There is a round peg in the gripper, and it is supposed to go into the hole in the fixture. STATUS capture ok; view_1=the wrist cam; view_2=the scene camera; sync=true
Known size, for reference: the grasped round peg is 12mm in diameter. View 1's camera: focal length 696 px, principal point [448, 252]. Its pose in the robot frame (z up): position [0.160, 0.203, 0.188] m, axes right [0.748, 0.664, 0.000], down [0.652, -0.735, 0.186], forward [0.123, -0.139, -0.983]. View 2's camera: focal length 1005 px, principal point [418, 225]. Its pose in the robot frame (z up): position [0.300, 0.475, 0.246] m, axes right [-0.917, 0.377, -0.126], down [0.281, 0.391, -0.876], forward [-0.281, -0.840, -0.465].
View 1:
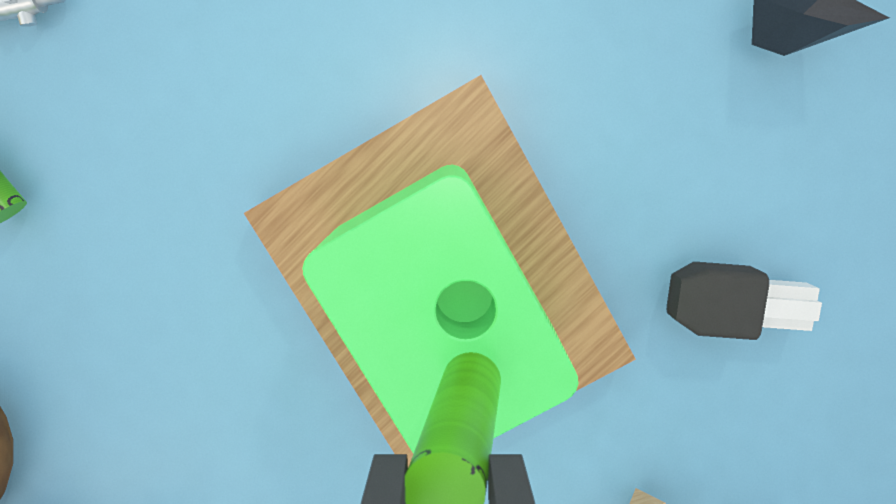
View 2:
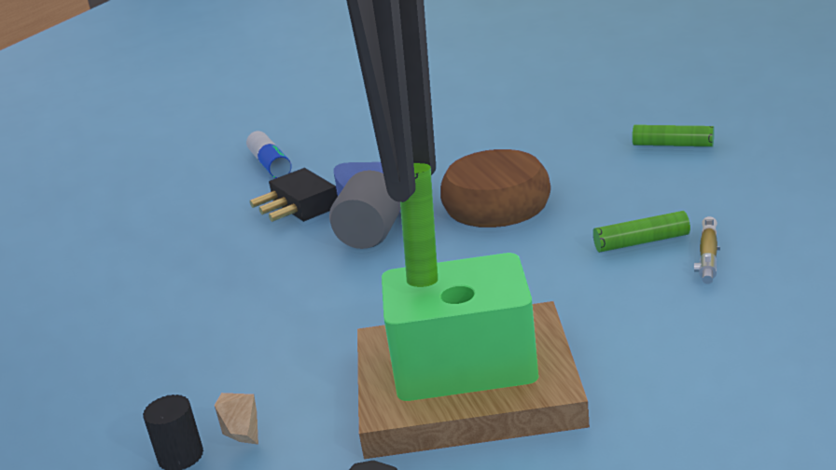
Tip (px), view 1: [471, 380]
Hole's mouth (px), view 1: [465, 310]
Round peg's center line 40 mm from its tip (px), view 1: [447, 476]
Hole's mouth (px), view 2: [457, 294]
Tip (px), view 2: [422, 280]
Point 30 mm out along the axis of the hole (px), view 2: [448, 223]
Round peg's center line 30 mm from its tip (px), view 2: [416, 205]
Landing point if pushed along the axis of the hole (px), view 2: [423, 291]
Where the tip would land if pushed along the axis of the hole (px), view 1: [471, 371]
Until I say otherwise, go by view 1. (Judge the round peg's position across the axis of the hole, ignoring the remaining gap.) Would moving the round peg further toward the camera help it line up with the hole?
Yes
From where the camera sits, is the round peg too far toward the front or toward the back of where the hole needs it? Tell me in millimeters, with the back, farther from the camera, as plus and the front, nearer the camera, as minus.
+13.4 mm
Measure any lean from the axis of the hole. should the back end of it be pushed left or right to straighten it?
right
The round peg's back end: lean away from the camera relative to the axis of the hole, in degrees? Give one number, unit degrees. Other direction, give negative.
-1
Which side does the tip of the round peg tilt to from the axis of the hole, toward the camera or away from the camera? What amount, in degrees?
Away, 1°
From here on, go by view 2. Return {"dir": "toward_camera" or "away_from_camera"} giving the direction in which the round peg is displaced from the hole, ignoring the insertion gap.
{"dir": "away_from_camera"}
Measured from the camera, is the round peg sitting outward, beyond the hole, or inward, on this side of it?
Outward
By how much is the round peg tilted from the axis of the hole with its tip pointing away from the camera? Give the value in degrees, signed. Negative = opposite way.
-6
